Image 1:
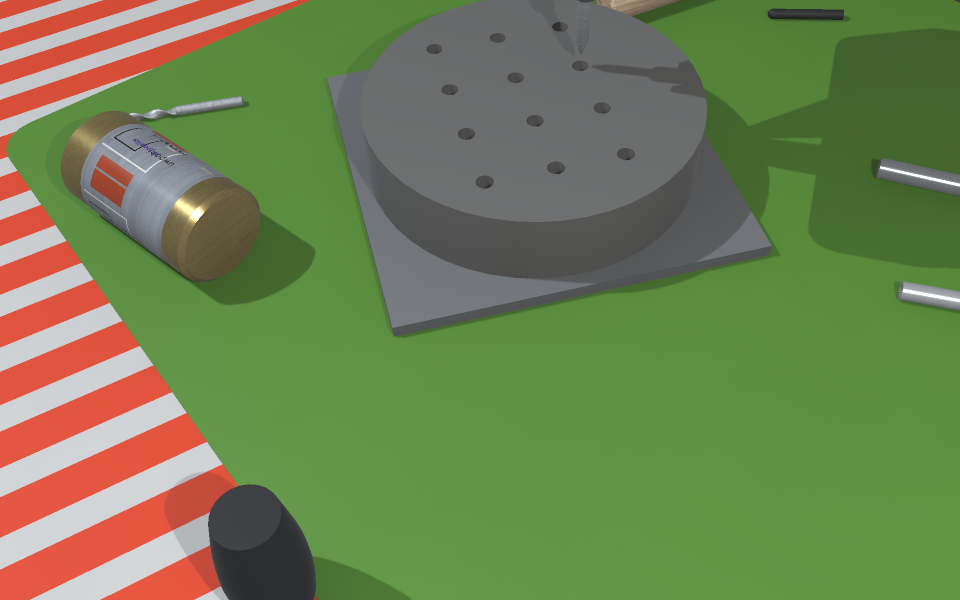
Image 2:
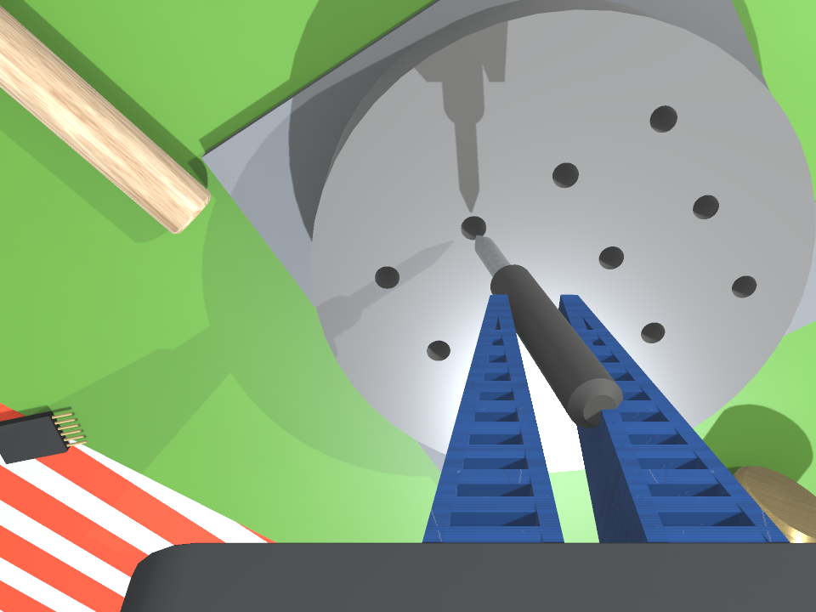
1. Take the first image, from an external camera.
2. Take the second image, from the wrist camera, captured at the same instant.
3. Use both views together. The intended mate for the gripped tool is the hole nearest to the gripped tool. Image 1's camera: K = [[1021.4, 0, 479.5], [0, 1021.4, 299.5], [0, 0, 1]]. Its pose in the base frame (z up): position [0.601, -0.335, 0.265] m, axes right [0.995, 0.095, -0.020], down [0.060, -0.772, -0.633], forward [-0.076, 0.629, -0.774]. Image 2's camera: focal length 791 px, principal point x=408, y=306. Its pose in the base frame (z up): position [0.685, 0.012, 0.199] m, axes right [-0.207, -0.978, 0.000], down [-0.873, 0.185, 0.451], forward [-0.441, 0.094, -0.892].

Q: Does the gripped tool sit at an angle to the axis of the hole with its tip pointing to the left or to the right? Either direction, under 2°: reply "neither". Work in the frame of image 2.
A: Left
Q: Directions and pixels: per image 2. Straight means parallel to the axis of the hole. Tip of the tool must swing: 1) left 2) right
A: 2
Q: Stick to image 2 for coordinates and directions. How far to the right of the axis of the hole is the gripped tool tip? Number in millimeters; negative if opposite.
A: +1
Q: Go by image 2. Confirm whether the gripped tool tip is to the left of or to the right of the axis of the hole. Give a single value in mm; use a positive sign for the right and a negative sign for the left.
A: +1
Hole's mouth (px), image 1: x=580, y=65
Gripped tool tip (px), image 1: x=580, y=54
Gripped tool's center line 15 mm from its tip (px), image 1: x=582, y=27
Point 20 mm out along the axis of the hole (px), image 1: x=583, y=25
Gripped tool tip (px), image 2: x=477, y=236
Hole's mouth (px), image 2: x=473, y=228
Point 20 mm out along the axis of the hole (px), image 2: x=479, y=257
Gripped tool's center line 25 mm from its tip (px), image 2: x=502, y=271
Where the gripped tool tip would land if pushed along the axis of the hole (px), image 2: x=475, y=228
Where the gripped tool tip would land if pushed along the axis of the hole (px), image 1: x=579, y=66
